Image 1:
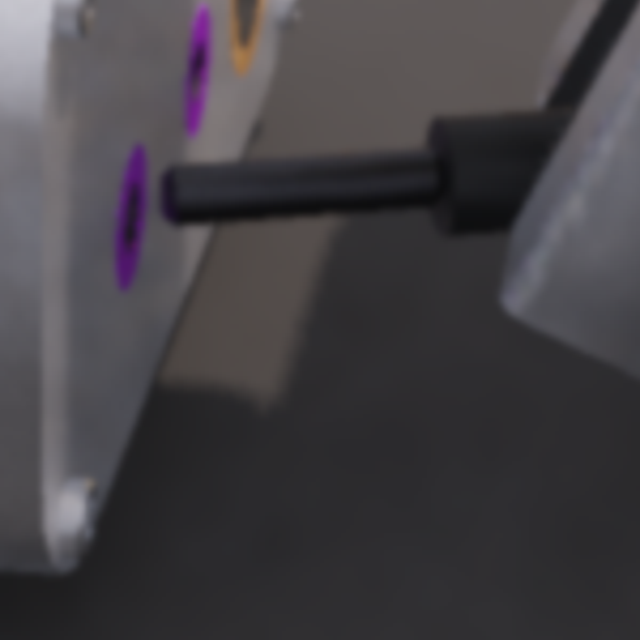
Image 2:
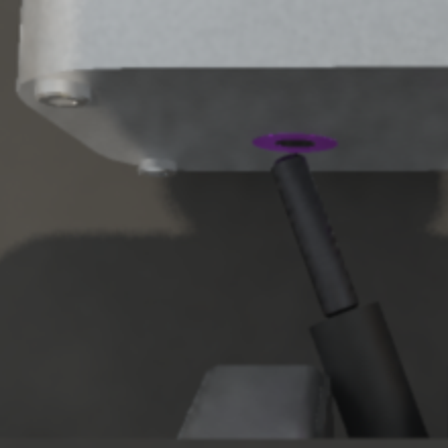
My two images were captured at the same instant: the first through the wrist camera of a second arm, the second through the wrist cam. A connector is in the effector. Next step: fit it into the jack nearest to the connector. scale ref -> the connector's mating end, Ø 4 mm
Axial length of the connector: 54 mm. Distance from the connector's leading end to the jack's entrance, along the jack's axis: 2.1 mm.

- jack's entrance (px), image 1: (131, 217)
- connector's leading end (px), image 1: (162, 196)
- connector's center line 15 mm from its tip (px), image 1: (394, 179)
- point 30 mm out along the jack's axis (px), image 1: (601, 254)
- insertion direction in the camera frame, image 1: [-1.00, -0.08, 0.00]
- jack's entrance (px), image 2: (295, 143)
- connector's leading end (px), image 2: (286, 158)
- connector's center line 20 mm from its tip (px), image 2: (350, 332)
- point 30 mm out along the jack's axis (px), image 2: (291, 420)
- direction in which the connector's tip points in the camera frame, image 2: [-0.35, -0.93, 0.13]
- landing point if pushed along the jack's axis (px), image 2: (286, 139)
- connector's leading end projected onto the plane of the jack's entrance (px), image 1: (129, 194)
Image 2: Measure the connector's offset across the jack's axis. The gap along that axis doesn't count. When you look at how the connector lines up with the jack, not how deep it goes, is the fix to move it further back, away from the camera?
Yes
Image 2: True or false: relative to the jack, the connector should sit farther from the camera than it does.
True
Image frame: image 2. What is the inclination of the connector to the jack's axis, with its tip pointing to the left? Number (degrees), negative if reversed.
+20.4
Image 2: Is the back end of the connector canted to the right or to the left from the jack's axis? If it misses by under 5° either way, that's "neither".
right
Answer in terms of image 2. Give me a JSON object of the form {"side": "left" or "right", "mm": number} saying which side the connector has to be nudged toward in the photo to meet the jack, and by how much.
{"side": "right", "mm": 1}
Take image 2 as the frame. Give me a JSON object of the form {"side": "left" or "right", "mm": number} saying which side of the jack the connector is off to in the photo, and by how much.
{"side": "left", "mm": 1}
